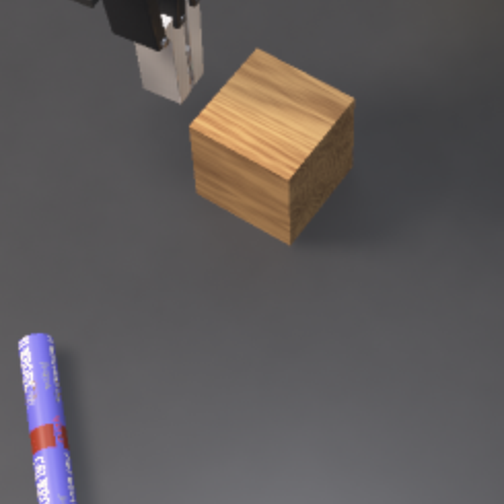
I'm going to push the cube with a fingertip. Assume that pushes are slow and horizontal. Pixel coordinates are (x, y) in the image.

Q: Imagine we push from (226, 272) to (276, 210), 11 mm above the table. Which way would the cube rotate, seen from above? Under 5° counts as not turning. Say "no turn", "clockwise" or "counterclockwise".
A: counterclockwise
